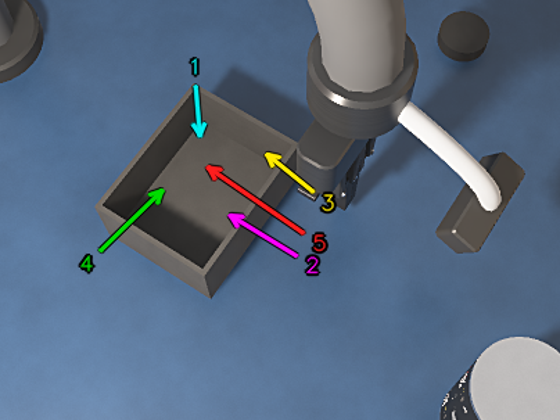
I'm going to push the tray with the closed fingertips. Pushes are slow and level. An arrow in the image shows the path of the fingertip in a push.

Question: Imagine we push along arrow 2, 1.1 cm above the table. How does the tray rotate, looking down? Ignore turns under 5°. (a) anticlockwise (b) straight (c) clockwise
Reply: b
